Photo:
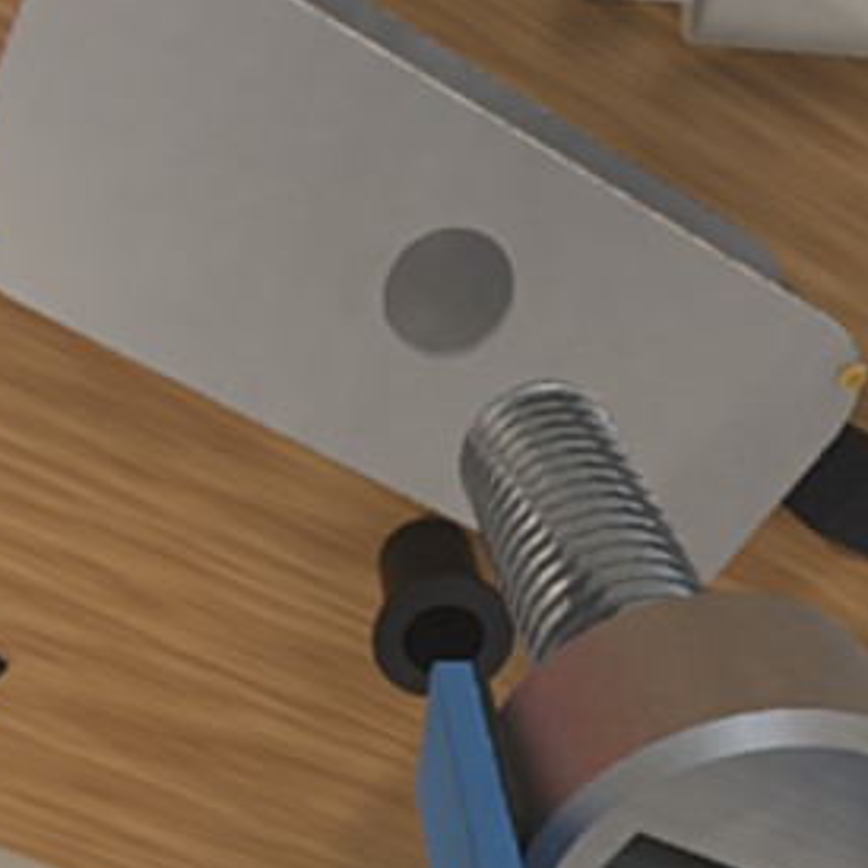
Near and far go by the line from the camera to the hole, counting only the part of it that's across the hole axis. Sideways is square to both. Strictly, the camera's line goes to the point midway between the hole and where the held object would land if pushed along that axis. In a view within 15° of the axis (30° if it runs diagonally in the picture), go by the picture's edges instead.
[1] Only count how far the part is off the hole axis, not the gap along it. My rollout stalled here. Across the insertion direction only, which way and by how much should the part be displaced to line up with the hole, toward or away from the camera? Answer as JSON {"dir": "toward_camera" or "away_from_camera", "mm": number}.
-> {"dir": "toward_camera", "mm": 4.5}
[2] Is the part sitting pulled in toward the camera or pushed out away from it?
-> Pushed out away from the camera, 4.5 mm.
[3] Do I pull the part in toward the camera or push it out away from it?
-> Pull it in toward the camera, 4.5 mm.
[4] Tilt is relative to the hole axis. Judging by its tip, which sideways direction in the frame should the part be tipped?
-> Right
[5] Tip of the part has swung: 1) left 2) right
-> 1
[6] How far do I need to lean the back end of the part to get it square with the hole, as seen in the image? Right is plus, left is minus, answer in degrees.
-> -2°
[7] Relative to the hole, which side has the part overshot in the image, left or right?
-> Right
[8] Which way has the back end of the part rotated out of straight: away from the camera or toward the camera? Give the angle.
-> Away from the camera, 6°
